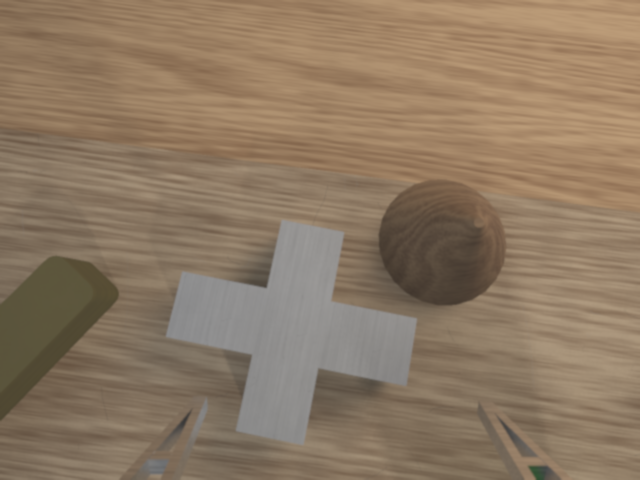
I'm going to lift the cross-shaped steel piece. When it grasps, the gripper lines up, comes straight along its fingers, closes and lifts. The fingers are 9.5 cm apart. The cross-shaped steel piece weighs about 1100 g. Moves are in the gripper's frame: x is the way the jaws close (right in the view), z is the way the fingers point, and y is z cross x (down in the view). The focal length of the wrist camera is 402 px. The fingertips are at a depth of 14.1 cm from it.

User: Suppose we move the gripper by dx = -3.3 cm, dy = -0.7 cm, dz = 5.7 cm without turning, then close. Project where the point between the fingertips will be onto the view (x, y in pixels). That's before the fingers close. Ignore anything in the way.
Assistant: (268, 311)

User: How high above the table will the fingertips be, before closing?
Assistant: 0.9 cm

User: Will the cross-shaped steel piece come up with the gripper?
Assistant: No

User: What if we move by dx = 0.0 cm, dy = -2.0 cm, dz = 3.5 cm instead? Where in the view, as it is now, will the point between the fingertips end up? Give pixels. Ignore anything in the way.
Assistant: (339, 309)

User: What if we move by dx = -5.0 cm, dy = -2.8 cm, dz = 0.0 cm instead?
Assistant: (194, 332)
